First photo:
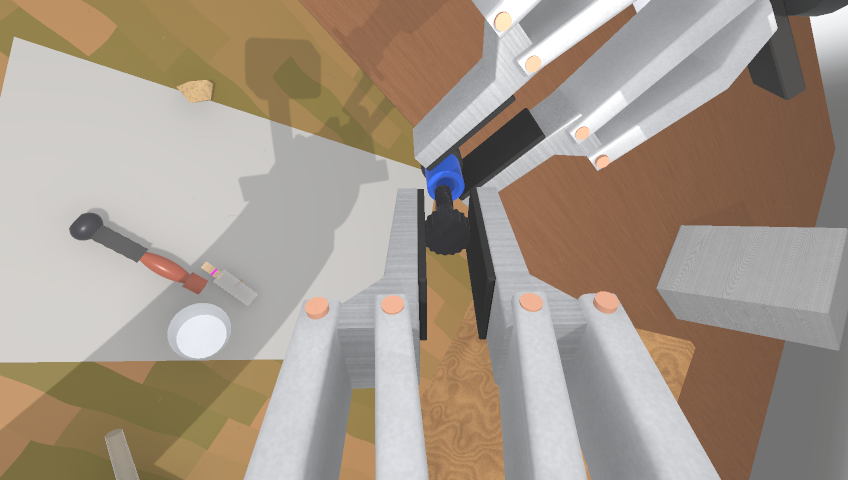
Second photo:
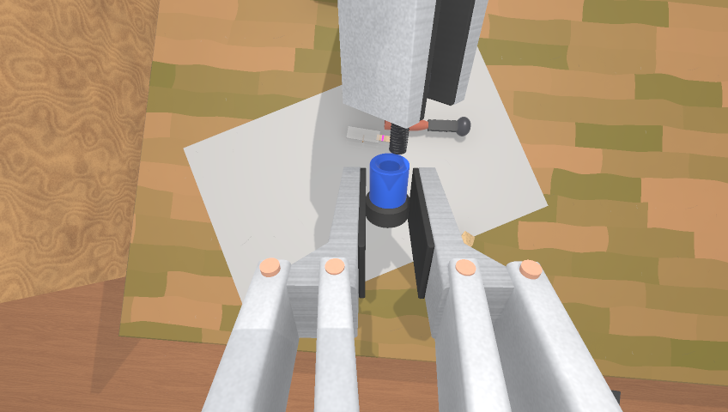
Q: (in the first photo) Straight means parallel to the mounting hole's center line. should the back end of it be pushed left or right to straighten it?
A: right
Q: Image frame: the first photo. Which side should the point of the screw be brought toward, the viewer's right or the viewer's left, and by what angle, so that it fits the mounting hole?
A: The viewer's left, 2°
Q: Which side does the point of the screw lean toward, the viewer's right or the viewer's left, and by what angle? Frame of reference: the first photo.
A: The viewer's right, 2°
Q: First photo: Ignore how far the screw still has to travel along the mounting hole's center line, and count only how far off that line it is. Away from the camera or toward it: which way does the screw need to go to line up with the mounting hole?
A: away
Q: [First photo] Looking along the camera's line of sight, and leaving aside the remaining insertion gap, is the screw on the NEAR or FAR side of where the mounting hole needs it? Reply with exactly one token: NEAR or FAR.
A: NEAR
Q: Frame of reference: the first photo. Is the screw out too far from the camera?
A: No
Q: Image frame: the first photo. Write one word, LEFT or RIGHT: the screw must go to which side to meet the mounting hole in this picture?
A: RIGHT
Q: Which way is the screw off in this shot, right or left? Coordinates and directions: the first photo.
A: It's off to the left.
